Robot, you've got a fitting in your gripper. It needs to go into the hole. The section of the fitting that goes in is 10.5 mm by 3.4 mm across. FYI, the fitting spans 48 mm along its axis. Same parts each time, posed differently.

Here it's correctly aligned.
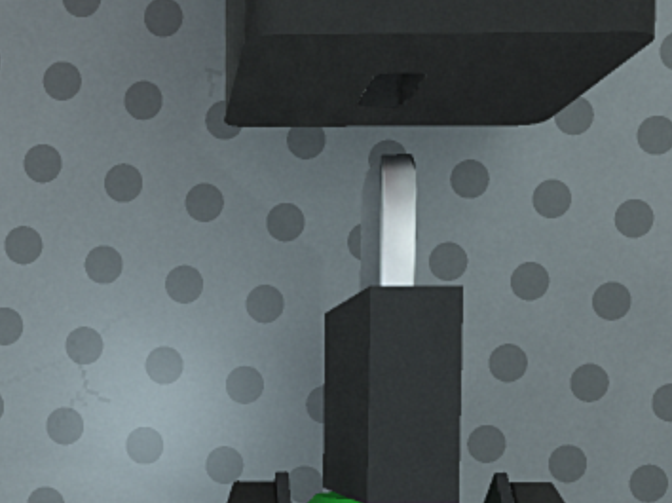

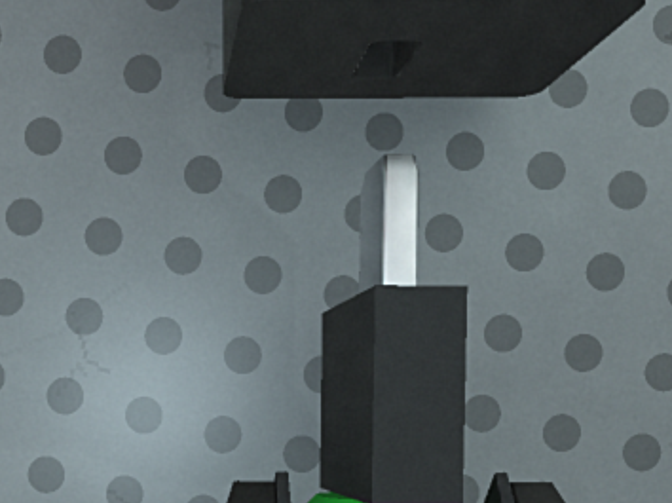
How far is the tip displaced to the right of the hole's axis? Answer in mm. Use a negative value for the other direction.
+0.5

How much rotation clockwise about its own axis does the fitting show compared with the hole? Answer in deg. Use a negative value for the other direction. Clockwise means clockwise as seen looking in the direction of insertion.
+2

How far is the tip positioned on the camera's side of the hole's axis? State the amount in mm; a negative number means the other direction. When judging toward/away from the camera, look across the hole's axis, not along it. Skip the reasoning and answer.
+1.7

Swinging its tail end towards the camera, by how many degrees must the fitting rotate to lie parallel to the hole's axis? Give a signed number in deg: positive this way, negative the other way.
0

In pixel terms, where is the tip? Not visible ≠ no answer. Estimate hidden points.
[388, 164]

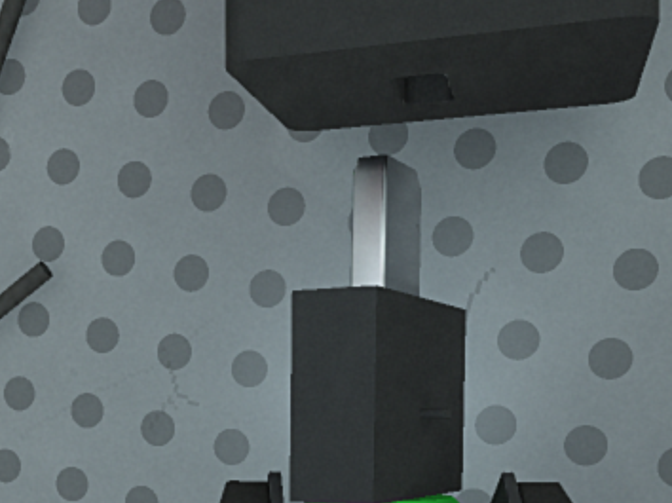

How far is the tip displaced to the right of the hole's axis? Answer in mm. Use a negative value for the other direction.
-3.3

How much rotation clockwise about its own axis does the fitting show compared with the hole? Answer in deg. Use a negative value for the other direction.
-13

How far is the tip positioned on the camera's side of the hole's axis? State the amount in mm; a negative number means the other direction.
-2.3

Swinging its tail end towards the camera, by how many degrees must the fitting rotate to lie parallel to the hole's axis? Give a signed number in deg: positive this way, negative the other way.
-2

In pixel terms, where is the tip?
[388, 164]

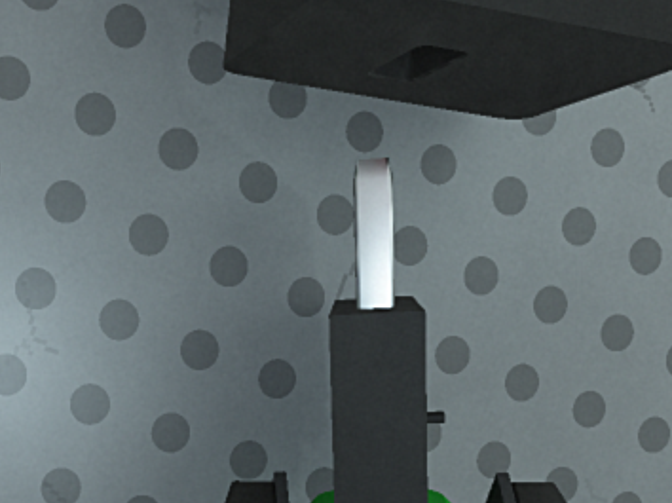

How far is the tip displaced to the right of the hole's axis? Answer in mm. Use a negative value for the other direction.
-2.9

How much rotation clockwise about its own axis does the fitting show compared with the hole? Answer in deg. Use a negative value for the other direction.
-24

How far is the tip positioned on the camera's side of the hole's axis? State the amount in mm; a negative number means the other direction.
+1.1

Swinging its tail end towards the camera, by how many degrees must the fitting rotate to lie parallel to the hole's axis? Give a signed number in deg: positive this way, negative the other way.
+8

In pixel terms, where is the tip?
[371, 161]

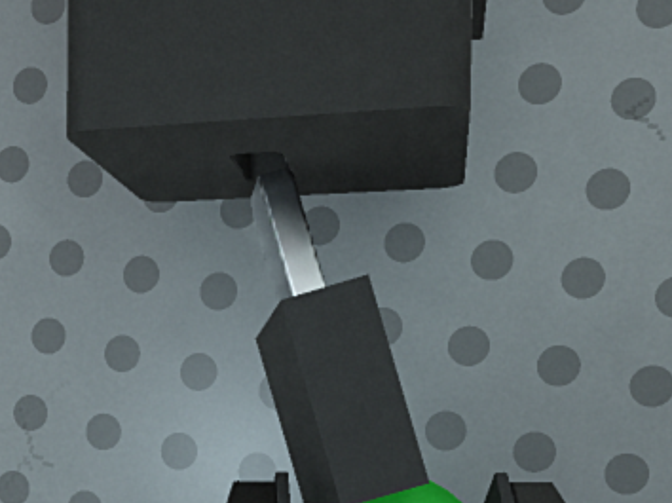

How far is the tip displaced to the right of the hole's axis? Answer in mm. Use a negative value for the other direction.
+0.5

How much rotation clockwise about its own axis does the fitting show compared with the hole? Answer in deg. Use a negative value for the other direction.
+14

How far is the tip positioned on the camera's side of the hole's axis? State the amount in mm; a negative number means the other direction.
-2.4

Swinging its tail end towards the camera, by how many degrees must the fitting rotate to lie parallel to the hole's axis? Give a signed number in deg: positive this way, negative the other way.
-1

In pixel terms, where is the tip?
[268, 183]

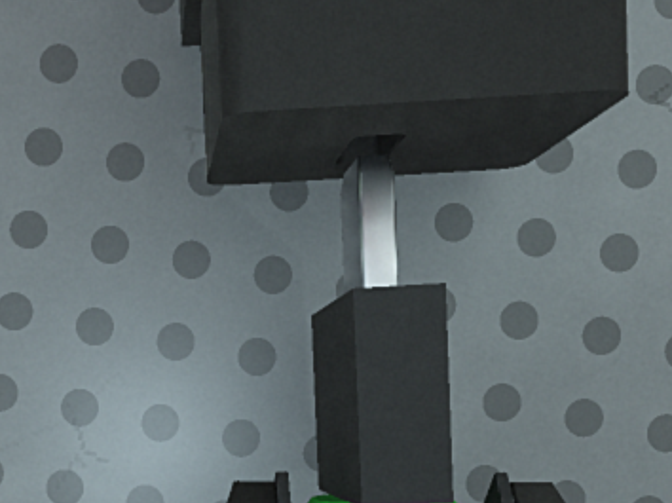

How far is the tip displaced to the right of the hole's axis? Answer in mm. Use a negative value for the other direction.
-0.4

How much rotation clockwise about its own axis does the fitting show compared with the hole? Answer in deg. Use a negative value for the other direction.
0

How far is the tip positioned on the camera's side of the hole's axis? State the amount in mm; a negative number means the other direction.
+0.4

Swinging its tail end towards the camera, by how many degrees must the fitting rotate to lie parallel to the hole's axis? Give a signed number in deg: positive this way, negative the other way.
0

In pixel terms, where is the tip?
[365, 165]

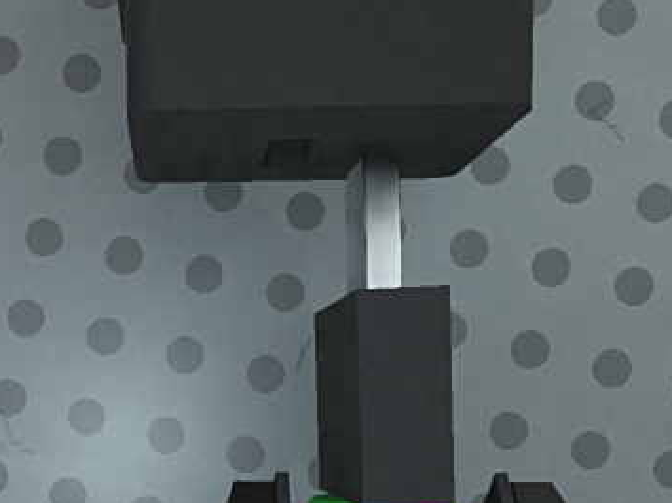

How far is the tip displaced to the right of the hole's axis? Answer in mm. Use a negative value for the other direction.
+7.8

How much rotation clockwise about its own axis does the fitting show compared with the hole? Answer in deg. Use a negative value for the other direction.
+1

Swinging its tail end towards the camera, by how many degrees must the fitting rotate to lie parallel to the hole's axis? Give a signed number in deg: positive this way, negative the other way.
+1

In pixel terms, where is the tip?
[370, 164]
